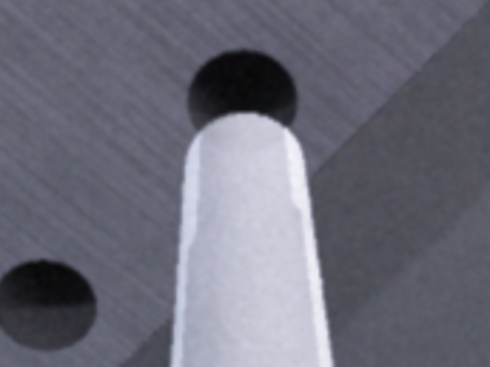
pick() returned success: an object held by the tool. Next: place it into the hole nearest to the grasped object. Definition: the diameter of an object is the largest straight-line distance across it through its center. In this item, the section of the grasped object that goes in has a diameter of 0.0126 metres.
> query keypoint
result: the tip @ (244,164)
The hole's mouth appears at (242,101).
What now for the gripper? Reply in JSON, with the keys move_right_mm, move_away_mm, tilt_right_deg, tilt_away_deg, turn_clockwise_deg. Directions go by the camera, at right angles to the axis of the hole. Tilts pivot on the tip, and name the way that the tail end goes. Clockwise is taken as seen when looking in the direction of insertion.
{"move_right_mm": 0.0, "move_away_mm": 0.1, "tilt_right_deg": 0, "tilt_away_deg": 0, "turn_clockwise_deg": 0}
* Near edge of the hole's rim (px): (240,49)
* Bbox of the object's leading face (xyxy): [192, 116, 296, 212]
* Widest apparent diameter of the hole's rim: 111 px
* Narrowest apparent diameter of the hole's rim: 103 px
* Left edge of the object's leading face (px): (192,166)
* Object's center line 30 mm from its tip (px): (249,302)
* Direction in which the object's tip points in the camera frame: [-0.02, -0.37, 0.93]
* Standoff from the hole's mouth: 0.019 m
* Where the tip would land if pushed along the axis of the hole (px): (242,101)
